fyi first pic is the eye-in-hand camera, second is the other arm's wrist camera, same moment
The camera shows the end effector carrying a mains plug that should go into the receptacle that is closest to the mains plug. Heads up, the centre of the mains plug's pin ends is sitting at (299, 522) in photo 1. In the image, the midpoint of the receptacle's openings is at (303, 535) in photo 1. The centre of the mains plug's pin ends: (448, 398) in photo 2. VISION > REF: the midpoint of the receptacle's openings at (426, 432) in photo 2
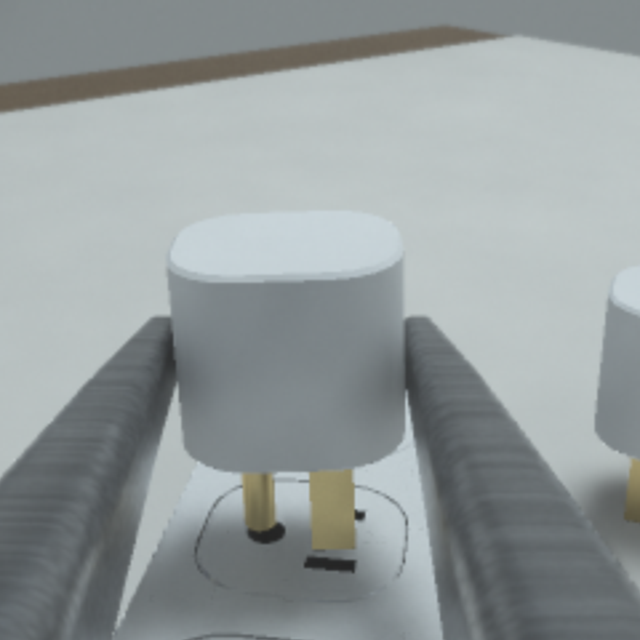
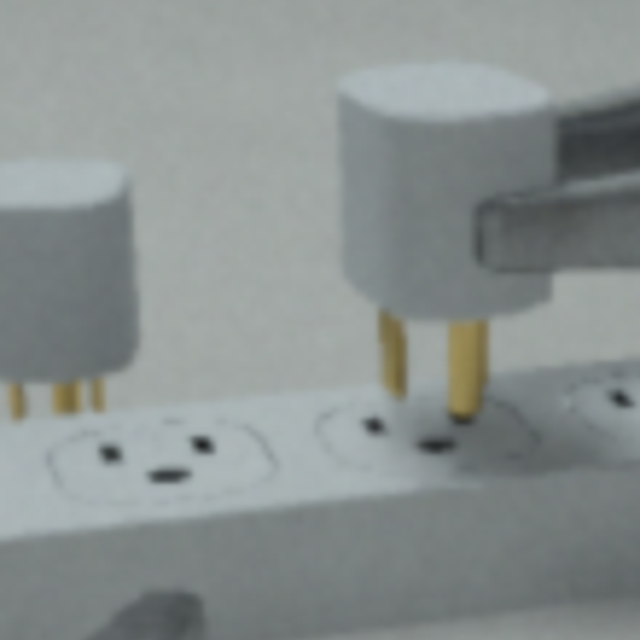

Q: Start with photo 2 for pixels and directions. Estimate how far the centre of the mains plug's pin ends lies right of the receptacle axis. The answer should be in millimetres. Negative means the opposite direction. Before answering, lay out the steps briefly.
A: Lower end at (448, 398), receptacle at (426, 432)
Gap along the axis ≈ 4.7 mm
Pushed straight in, it lands at (449, 429)
Its miss has a component of 23.2 px right
Scale that way ≈ 6.98 px/mm
Offset = 23.2 / 6.98 = 3.3 mm
Answer: +3.3
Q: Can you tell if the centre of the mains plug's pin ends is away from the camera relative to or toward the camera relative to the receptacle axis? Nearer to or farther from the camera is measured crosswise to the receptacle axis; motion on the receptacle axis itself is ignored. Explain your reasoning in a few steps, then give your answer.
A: Photo 2: lower end at (448, 398), receptacle at (426, 432)
Photo 1: lower end at (299, 522), receptacle at (303, 535)
Let g be the gap along the axis, d the offset away from photo 2's camera, and s the offset to the right in photo 2
s ≈ 3.3 mm
In photo 2 it looks 4.7 mm out along the axis: 0.94 g + 0.33 d = 4.7
In photo 1 it looks -0.6 mm across the axis (right is positive): 0.91 d - 0.41 s = -0.6
Solving: g = 4.7 mm, d = 0.8 mm
Answer: Away
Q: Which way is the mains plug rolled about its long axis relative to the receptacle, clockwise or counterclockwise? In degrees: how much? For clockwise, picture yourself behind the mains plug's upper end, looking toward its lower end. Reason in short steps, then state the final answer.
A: Across its lower end, its midline runs from (402, 406) to (493, 391)
Matched to the receptacle, that would run from (400, 403) to (496, 393)
So it's rolled about 9° counterclockwise
Answer: Counterclockwise, 9°
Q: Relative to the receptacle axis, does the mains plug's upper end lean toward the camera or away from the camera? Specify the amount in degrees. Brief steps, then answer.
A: If it were straight, the mains plug would be seen about 72° from end-on
It's seen about 70° from end-on
Its upper end leans 72 - 70 = 2° toward the camera, so its lower end points away from the camera
Answer: Toward, 2°
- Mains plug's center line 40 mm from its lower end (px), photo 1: (286, 277)
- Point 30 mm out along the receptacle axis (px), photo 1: (302, 362)
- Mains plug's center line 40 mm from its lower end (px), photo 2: (445, 126)
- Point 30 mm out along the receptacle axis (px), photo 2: (420, 229)
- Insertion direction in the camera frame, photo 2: [-0.01, 0.95, 0.32]
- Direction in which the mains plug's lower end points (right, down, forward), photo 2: [-0.02, 0.93, 0.36]
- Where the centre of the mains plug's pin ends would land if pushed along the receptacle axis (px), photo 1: (299, 548)
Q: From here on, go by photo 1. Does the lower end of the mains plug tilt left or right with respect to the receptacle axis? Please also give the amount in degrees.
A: Right, 2°
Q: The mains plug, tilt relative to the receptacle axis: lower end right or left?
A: Right
